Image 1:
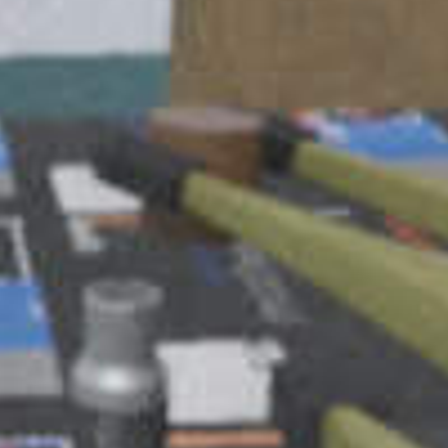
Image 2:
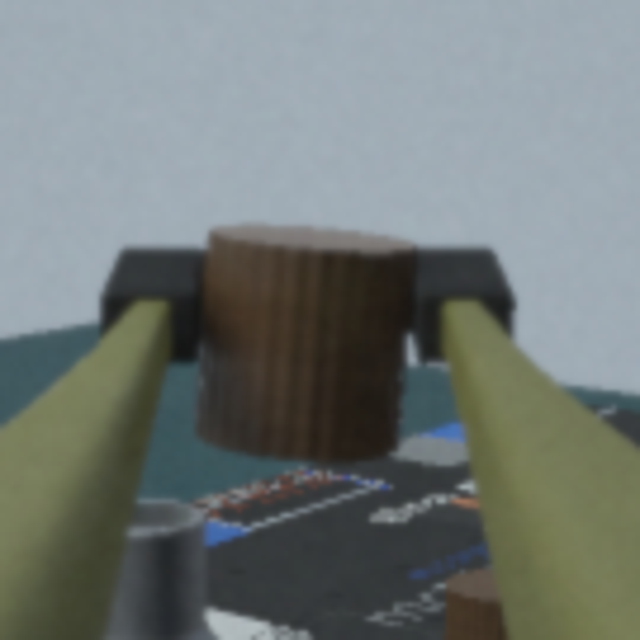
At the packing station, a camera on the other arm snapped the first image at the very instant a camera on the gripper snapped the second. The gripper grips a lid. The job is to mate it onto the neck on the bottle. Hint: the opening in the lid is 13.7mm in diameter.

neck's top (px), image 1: (122,293)
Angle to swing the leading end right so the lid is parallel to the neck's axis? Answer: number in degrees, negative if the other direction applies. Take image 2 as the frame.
4
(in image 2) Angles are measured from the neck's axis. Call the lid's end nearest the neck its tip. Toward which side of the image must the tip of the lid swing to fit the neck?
Right
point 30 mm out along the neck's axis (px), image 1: (126,120)
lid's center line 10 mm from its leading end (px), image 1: (201,174)
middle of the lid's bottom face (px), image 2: (296,439)
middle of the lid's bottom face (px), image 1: (196,231)
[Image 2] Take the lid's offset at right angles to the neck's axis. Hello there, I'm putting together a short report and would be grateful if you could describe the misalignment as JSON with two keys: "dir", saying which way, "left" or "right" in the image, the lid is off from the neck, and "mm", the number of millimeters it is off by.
{"dir": "right", "mm": 15.0}
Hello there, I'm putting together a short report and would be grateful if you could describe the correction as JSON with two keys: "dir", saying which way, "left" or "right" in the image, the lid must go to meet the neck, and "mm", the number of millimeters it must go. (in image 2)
{"dir": "left", "mm": 15.0}
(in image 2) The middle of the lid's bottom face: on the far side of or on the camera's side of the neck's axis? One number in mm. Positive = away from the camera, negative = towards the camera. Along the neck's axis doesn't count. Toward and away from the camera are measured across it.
-3.2
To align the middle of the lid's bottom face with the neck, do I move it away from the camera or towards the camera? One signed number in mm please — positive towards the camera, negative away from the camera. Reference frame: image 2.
-3.2
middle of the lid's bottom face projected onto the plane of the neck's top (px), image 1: (194,276)
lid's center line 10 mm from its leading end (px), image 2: (304,336)
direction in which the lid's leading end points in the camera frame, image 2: [-0.08, 0.99, 0.11]
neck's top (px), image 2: (140,515)
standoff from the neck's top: 8.2 mm
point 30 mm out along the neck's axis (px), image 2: (136,210)
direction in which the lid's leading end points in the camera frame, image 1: [-0.04, 0.94, 0.34]
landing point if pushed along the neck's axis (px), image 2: (296,522)
